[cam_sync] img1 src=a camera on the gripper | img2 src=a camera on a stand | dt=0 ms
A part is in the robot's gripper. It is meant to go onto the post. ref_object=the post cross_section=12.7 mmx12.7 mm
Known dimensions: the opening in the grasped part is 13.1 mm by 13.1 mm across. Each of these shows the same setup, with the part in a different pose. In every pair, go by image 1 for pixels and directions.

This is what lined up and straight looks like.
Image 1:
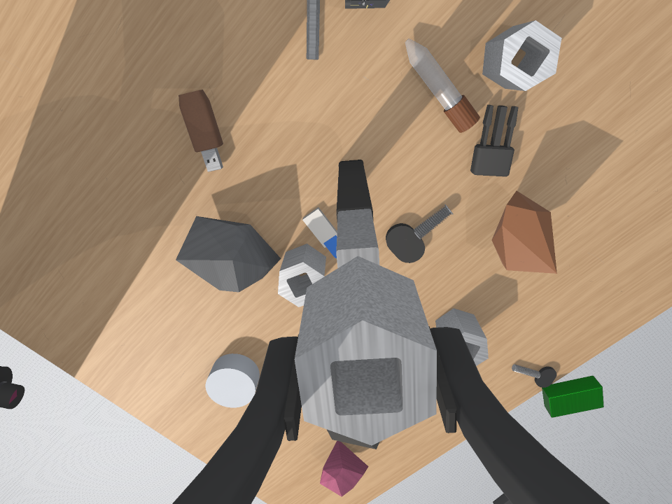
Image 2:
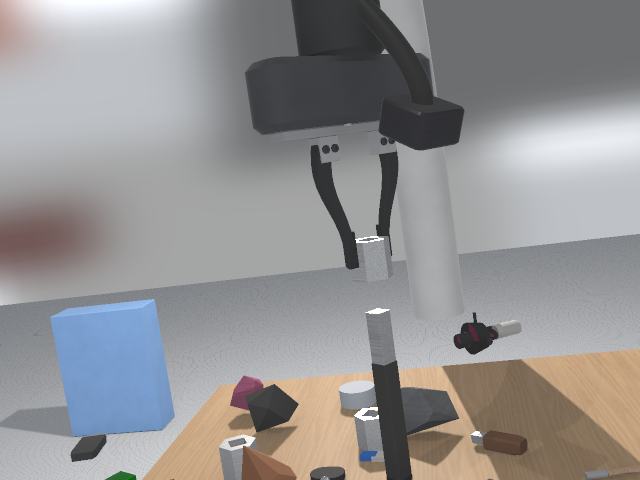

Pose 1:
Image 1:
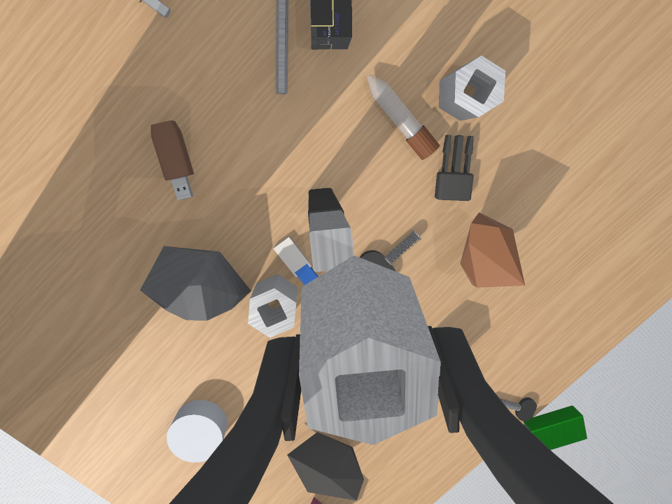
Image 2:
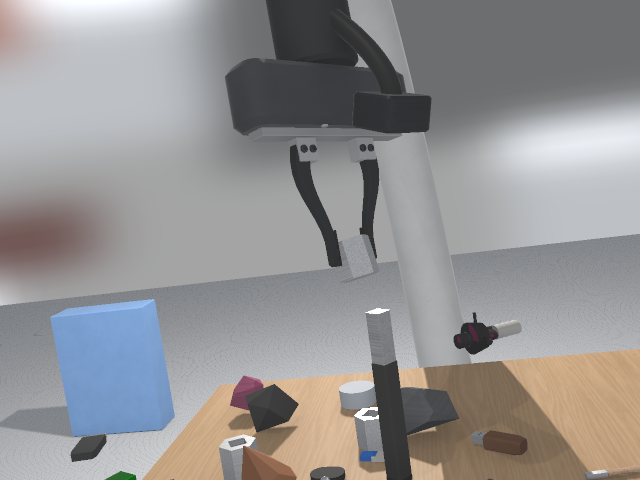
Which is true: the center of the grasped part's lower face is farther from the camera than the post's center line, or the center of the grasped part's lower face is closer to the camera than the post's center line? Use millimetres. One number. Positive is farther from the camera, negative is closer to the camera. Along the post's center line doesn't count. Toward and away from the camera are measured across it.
9.3
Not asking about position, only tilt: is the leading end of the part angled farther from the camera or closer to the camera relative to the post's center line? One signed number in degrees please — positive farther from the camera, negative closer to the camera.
-17
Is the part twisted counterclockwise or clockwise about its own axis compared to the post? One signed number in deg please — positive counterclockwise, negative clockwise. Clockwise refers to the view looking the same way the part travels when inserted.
0
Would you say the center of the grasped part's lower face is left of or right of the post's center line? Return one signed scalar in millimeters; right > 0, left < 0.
2.5
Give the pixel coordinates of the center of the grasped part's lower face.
[357, 305]
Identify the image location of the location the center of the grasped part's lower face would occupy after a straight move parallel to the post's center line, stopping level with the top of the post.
[348, 276]
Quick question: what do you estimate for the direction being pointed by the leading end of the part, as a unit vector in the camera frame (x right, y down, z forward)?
[-0.05, -0.50, 0.86]

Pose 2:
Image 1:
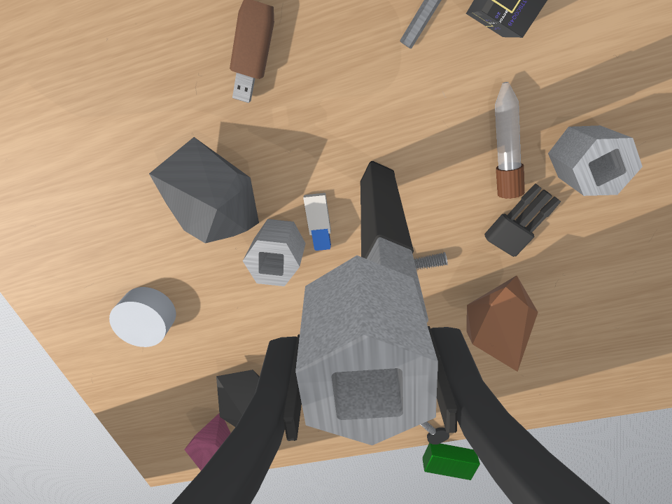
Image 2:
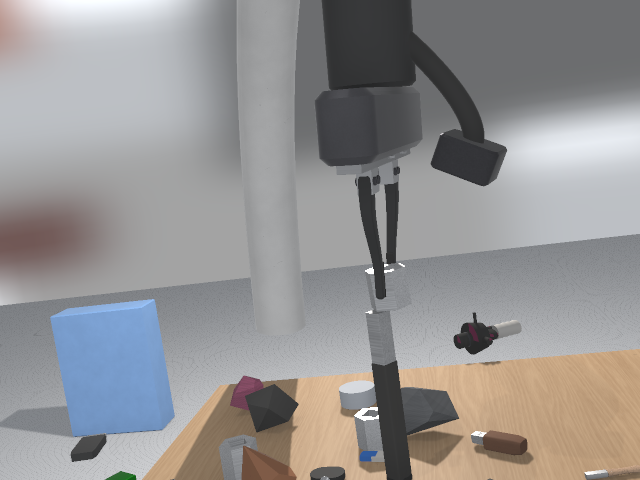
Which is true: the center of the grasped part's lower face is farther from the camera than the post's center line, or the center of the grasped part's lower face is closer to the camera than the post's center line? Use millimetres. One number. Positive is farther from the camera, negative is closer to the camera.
-8.4
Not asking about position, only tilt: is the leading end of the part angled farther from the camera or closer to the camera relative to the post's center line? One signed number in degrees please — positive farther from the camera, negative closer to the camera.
-2
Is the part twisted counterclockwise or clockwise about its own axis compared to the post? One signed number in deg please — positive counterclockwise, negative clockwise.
29
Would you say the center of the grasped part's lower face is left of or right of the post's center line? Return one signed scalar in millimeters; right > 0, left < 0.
-8.5
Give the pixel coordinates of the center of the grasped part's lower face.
[360, 306]
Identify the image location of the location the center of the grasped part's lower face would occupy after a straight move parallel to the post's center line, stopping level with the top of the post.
[360, 303]
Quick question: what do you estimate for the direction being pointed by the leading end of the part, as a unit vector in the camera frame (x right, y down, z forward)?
[0.00, -0.48, 0.87]
